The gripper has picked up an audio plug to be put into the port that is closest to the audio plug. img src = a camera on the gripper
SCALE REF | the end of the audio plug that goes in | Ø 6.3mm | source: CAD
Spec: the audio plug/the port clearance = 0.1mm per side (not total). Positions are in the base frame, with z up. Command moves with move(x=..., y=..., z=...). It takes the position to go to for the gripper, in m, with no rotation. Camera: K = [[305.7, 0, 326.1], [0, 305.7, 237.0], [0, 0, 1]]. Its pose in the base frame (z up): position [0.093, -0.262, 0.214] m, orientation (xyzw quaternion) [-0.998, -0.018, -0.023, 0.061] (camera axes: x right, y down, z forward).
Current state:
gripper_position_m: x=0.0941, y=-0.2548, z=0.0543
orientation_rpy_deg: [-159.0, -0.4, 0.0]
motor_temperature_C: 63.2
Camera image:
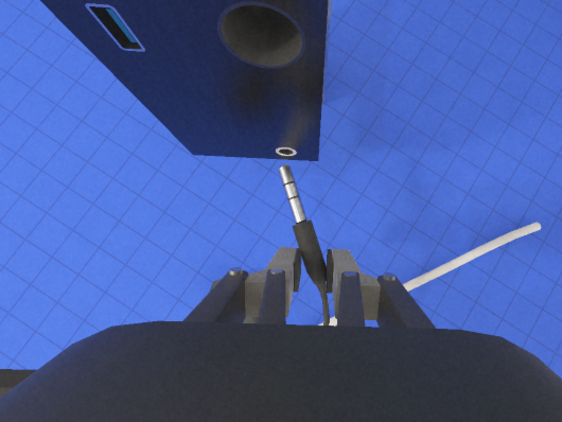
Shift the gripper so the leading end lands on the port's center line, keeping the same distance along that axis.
move(x=0.0964, y=-0.2548, z=0.0679)

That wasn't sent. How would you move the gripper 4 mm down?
move(x=0.0941, y=-0.2548, z=0.0503)

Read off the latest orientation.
[-159.0, -0.4, 0.0]
